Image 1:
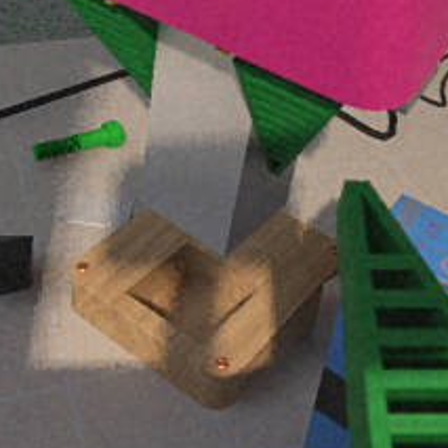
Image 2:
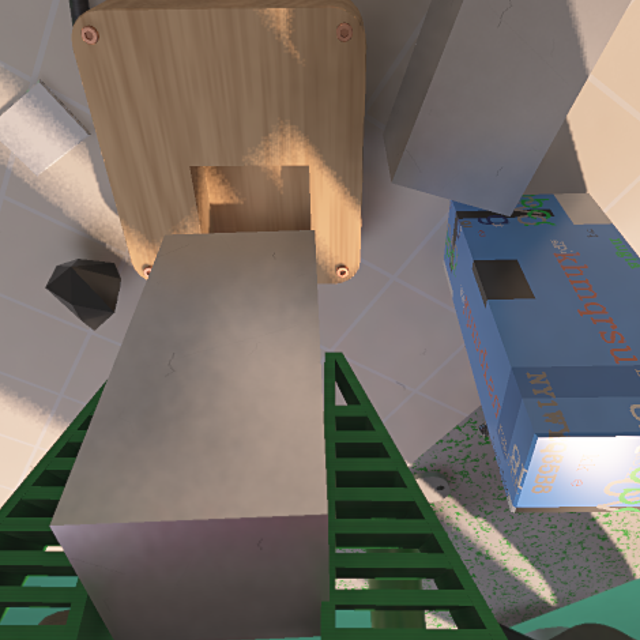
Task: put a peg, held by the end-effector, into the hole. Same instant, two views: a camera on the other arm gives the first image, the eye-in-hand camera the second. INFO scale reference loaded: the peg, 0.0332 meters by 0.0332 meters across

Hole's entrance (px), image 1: [194, 289]
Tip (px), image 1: [214, 203]
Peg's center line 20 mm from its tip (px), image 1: [223, 153]
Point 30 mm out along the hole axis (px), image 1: [200, 224]
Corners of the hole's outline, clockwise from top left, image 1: [125, 292], [187, 241], [261, 287], [201, 344]
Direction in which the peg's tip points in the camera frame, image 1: [-0.14, 0.80, 0.58]
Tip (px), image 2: [247, 293]
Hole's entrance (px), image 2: [254, 219]
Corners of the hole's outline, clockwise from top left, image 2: [189, 166], [309, 165], [312, 265], [207, 266]
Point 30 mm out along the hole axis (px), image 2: [241, 276]
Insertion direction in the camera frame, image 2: [0.01, -0.62, 0.78]
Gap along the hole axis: 39.8 mm
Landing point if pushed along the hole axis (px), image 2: [264, 213]
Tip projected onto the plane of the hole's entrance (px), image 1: [204, 291]
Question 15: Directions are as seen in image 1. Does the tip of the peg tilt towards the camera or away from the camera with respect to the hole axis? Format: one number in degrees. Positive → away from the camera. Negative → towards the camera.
+1
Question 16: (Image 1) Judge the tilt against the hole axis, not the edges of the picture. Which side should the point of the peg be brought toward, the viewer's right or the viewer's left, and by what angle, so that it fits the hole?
The viewer's right, 3°
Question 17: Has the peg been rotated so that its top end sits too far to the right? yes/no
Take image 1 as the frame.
yes
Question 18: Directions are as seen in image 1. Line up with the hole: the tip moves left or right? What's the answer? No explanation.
Left
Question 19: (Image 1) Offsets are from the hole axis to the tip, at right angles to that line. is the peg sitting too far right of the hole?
yes
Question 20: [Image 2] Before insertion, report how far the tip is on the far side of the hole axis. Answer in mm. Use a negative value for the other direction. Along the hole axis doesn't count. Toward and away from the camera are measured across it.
-2.6
